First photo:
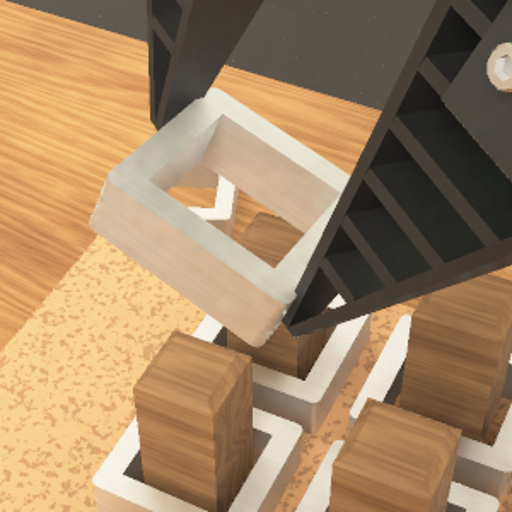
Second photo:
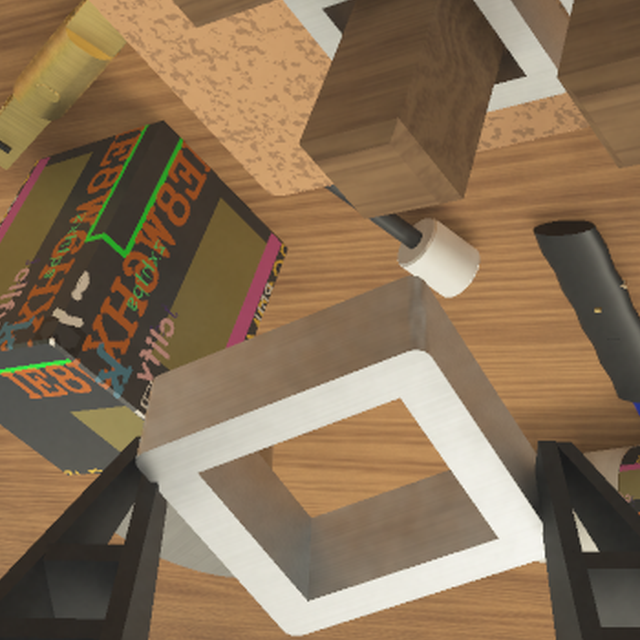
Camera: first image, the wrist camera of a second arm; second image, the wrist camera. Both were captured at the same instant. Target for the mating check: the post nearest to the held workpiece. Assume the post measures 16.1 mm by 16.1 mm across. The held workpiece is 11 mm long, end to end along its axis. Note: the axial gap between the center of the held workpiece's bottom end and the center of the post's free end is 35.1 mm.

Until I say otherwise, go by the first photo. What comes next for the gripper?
Swing the held workpiece's tail end 21.5° left and 5.9° away from the camera, pivoting on its leading end. Twist it 4.3° counterclockwise, as seen from its tail end. Shift the held workpiece 6 mm left and 4 mm away from the camera. Then push it straight on.

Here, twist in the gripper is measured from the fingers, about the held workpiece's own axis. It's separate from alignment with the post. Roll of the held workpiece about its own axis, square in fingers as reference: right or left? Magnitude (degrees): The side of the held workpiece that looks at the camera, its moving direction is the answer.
Right, 28.2°

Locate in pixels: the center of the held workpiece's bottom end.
x=221, y=233

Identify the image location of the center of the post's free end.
x=192, y=364

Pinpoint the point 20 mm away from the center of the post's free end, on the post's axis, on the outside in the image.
x=187, y=286

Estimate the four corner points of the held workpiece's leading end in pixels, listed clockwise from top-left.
x=84, y=225, x=191, y=132, x=349, y=240, x=257, y=352

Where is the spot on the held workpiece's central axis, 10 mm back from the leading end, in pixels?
x=245, y=189

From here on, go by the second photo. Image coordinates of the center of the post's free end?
x=376, y=183

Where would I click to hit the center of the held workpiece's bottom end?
x=351, y=424

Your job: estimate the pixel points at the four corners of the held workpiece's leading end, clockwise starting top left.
x=146, y=378, x=418, y=268, x=547, y=469, x=295, y=555

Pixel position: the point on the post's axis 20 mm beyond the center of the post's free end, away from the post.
x=333, y=310

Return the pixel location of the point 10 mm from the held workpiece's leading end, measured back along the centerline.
x=350, y=500

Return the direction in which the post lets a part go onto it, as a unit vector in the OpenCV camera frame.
[0.28, -0.71, 0.65]

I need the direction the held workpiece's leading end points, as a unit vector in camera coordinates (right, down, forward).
[0.02, -0.51, 0.86]

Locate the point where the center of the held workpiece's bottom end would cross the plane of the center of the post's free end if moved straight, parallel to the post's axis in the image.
x=425, y=177

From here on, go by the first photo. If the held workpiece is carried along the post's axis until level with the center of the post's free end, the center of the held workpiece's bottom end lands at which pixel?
x=226, y=381
